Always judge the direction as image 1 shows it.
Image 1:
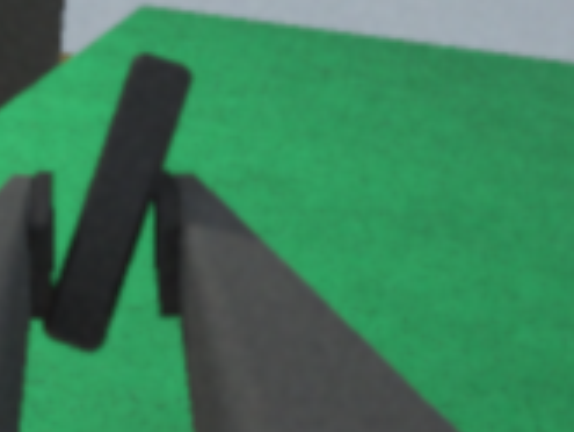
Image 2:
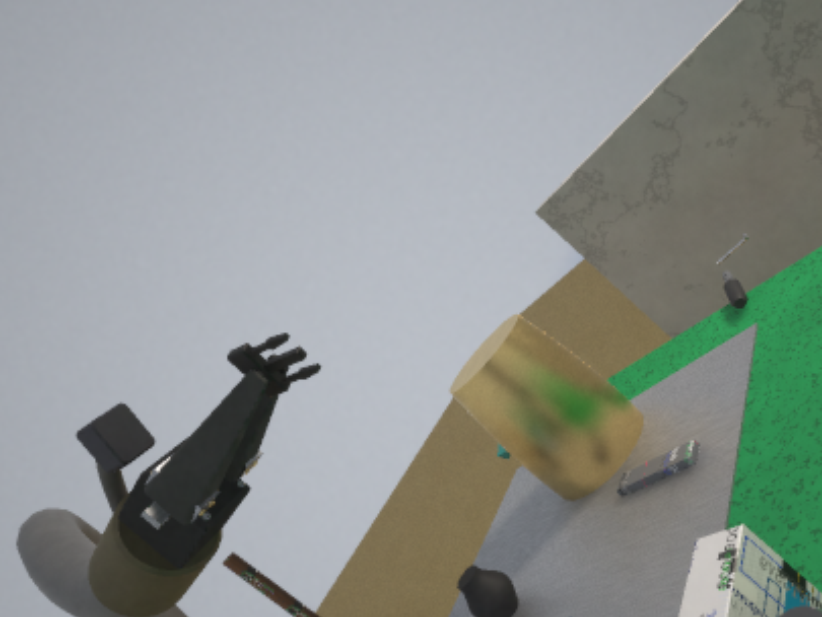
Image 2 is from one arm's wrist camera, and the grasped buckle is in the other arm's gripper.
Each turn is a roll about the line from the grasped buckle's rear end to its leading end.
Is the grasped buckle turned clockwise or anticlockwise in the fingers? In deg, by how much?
clockwise, 19.5 deg

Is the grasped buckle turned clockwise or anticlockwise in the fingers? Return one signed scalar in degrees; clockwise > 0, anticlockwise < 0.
19.5
